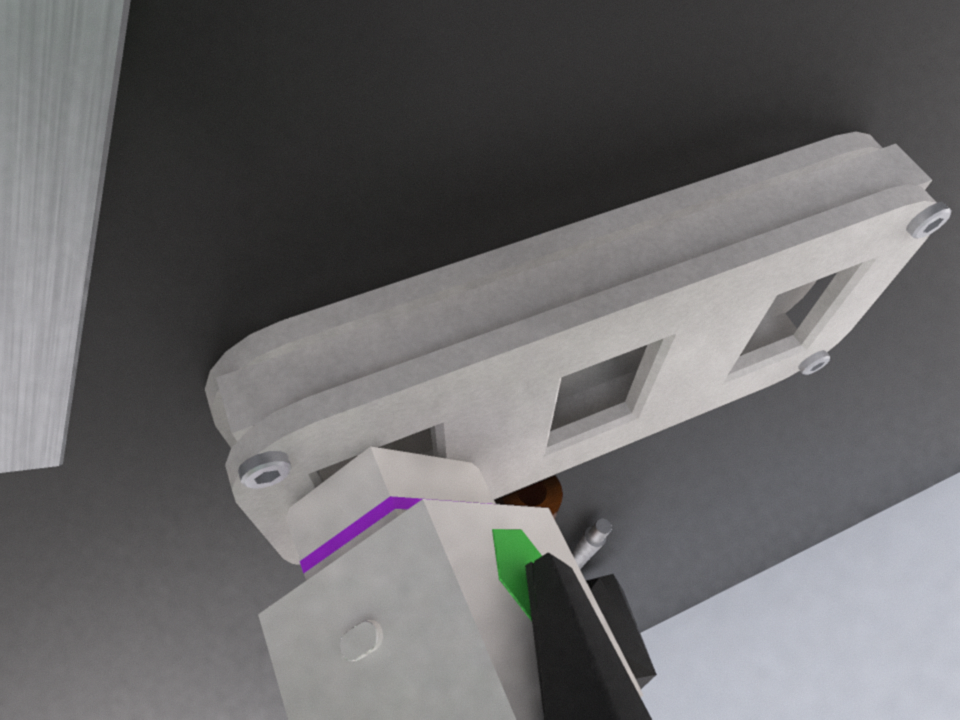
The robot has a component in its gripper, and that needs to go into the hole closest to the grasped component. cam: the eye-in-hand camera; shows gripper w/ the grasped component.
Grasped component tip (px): [386, 483]
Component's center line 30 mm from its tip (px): [469, 688]
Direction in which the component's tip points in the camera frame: [-0.41, -0.80, 0.45]
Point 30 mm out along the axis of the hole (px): [465, 687]

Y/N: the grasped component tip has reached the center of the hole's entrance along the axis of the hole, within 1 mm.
Yes
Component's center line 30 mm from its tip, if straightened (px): [465, 689]
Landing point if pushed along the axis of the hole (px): [385, 481]

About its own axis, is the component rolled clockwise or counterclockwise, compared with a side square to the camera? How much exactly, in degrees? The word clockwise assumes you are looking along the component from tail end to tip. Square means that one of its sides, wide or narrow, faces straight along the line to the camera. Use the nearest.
Counterclockwise, 33°

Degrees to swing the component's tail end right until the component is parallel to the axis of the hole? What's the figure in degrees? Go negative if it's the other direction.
-1

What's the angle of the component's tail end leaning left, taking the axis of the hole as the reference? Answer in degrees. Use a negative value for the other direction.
-1

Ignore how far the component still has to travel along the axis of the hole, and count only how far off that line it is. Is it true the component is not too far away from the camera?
Yes

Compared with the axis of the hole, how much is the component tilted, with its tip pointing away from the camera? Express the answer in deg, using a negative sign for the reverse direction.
-1

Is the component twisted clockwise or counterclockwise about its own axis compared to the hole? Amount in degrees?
Counterclockwise, 35°

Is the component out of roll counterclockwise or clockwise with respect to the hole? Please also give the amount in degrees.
Counterclockwise, 35°

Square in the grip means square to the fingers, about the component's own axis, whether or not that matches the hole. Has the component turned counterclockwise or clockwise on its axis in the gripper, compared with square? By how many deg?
Clockwise, 4°
